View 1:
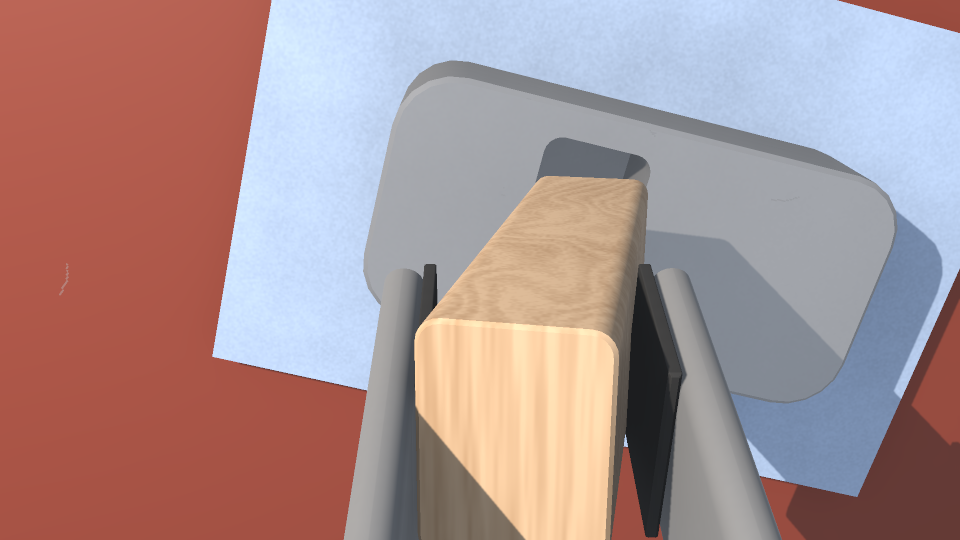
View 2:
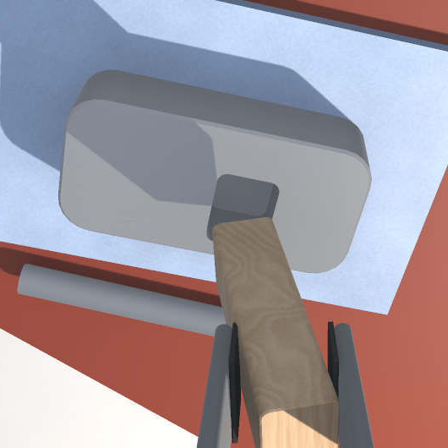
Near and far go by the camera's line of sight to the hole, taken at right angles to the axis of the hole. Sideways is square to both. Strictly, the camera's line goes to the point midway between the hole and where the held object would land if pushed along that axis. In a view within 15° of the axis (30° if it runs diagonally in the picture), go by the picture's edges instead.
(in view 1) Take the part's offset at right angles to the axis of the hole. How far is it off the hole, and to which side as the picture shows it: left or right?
1.2 mm to the left
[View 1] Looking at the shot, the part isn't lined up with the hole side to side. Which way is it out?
Left
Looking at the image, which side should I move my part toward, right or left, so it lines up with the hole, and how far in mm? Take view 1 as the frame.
Right, 1.2 mm
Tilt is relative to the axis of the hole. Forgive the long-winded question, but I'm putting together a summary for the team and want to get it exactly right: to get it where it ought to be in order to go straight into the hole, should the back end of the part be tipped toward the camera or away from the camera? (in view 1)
Away
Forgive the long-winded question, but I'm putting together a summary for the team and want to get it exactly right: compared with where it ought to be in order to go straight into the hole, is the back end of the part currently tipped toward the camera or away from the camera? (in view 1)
Toward
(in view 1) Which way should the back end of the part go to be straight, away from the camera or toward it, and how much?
Away from the camera, 7.9 degrees.
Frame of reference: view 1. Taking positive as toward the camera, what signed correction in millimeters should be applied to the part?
-0.7 mm
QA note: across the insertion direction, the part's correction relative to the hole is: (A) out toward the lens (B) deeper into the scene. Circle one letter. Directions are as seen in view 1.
B
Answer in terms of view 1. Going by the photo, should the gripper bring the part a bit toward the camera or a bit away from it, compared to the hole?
A bit away from the camera, 0.7 mm.
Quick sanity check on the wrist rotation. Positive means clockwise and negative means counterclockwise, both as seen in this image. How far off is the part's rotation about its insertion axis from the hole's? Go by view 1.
-14.1°
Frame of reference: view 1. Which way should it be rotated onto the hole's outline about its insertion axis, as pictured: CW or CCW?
CW
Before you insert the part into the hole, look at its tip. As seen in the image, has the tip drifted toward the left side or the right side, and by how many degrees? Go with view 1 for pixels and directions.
The right side, 10.2 degrees
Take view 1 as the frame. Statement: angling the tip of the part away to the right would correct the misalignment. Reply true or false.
false
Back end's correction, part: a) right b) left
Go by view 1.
a
